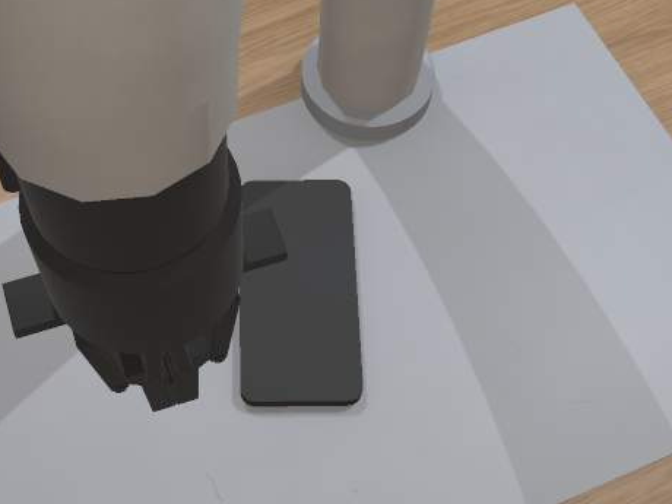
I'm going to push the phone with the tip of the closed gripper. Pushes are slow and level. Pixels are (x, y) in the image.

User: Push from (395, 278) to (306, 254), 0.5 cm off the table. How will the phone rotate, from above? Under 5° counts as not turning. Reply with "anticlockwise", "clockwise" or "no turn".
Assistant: anticlockwise
